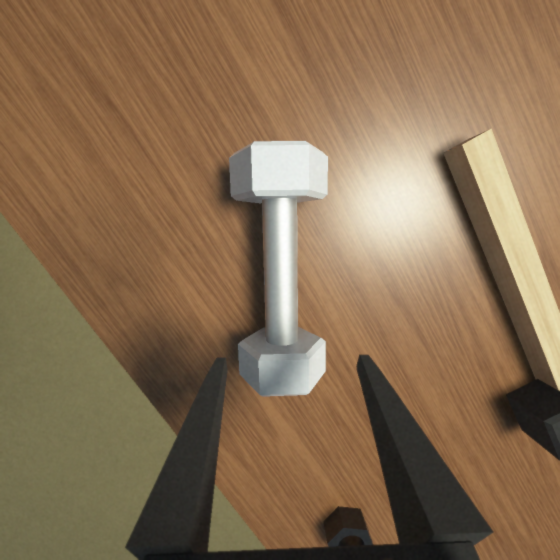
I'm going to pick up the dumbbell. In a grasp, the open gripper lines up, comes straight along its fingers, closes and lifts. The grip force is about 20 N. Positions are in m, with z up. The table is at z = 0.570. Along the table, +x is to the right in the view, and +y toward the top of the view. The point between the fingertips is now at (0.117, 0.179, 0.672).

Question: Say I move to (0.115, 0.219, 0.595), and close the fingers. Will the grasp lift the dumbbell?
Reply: Yes.

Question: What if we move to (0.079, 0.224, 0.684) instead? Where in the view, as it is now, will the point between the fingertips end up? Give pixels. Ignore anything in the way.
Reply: (201, 273)

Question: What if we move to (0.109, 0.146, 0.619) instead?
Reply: (274, 371)

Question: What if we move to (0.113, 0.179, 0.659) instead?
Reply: (283, 351)

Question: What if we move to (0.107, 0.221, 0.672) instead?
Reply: (270, 275)
